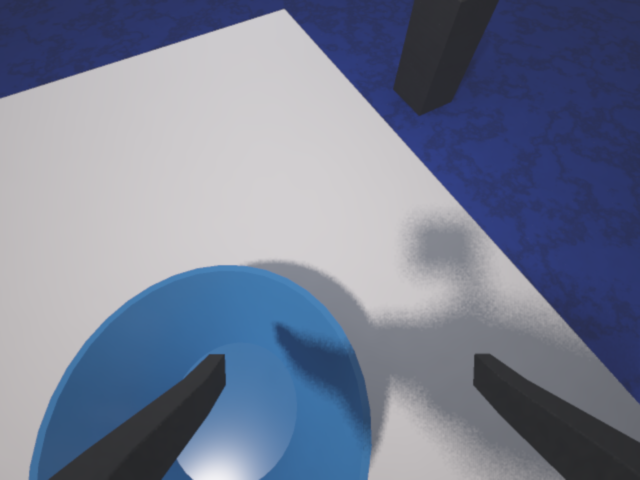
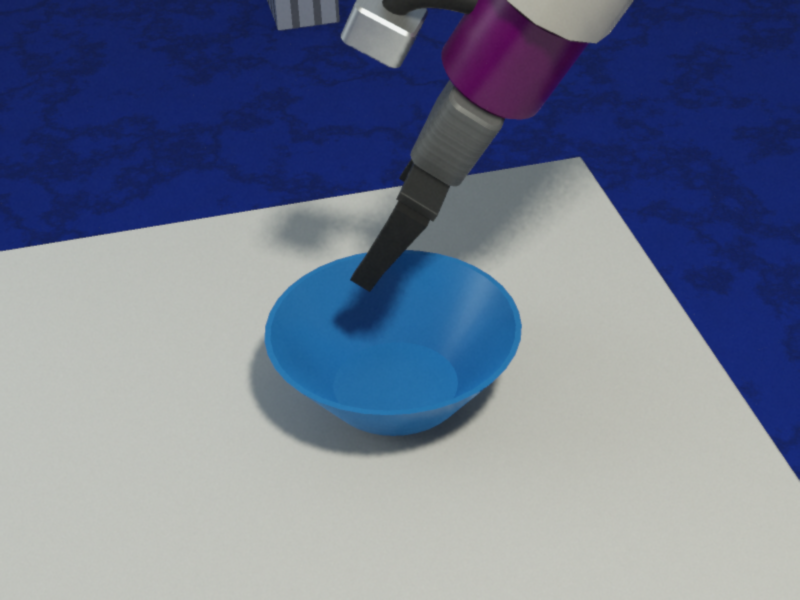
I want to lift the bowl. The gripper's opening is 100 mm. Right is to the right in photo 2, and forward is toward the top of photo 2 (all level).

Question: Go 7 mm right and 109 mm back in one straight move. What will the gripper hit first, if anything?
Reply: Nothing
